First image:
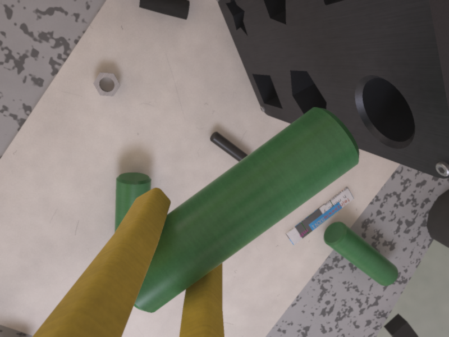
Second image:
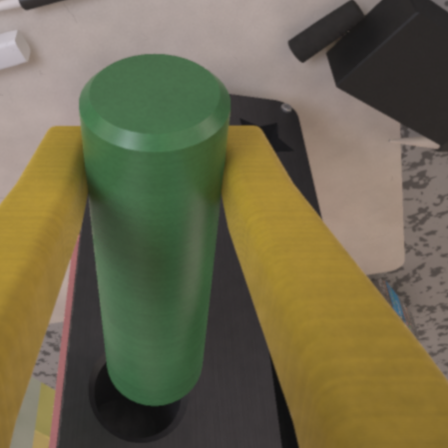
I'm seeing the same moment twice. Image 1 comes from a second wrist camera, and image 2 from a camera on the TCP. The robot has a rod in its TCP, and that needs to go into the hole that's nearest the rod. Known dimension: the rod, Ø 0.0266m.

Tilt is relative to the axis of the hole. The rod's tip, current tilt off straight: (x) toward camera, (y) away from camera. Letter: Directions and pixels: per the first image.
x
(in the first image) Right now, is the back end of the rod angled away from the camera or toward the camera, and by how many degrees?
Away from the camera, 7.4 degrees
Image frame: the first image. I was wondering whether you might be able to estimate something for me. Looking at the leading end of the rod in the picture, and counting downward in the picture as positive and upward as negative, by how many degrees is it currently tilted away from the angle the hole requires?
-6.9°
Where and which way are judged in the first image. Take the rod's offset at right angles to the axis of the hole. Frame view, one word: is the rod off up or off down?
up
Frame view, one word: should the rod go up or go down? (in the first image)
down
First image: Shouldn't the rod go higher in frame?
No
